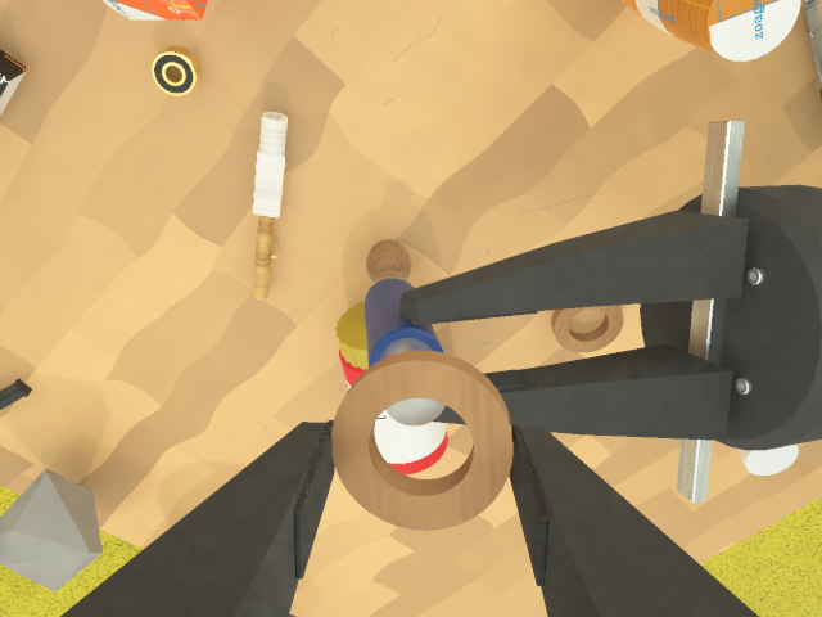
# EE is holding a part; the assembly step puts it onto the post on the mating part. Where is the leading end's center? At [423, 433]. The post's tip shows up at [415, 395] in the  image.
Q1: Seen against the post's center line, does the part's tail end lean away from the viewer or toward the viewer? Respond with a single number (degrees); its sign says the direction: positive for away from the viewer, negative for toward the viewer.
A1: -3
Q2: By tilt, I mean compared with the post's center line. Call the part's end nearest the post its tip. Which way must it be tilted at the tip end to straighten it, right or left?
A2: left
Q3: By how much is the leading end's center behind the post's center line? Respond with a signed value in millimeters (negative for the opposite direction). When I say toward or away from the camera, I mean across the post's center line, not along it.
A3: 4.0
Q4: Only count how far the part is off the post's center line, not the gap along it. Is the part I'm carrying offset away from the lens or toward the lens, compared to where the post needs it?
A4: It's offset away from the lens.
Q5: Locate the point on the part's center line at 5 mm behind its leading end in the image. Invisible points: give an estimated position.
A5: [421, 443]
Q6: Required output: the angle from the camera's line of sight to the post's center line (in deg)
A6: 22°
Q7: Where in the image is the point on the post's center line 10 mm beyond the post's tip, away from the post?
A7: [419, 412]
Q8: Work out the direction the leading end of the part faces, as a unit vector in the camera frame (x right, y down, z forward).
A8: [0.11, -0.22, 0.97]
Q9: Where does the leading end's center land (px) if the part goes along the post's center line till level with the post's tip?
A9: [418, 411]
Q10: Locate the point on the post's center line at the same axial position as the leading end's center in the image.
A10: [420, 416]
